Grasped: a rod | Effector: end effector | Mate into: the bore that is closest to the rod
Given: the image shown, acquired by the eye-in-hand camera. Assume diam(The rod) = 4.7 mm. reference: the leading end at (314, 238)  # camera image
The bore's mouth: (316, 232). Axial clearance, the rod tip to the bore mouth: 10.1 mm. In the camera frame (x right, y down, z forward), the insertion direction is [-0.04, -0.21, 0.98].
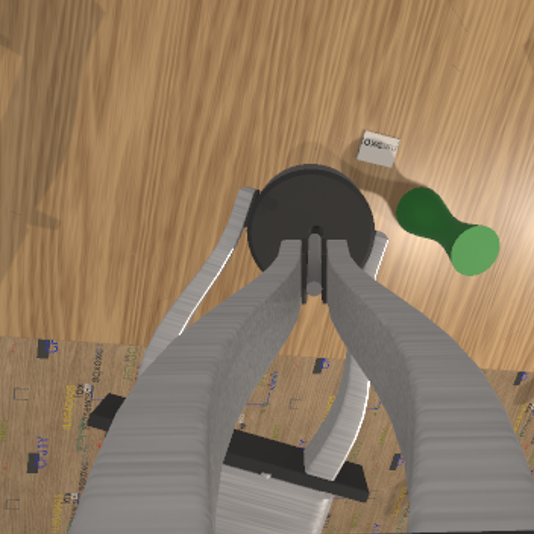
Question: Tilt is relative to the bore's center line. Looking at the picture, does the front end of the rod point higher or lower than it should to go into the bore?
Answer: higher
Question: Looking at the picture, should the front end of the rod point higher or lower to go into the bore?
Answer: lower
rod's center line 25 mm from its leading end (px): (314, 257)
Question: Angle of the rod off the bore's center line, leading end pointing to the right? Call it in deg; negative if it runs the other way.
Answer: 1
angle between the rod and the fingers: 0 degrees
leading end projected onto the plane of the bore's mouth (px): (314, 233)
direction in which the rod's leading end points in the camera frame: [-0.02, -0.25, 0.97]
